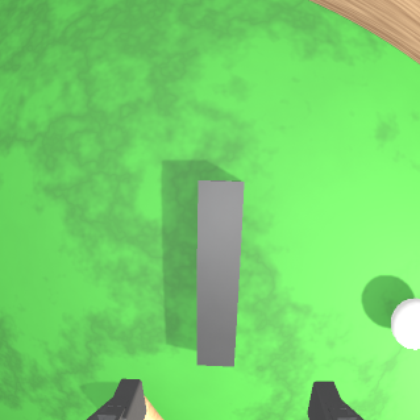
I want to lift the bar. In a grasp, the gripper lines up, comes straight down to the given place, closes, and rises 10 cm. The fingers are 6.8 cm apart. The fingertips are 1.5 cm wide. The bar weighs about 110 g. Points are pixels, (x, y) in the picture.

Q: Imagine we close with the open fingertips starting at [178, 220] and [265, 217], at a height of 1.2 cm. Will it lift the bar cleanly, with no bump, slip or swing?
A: Yes
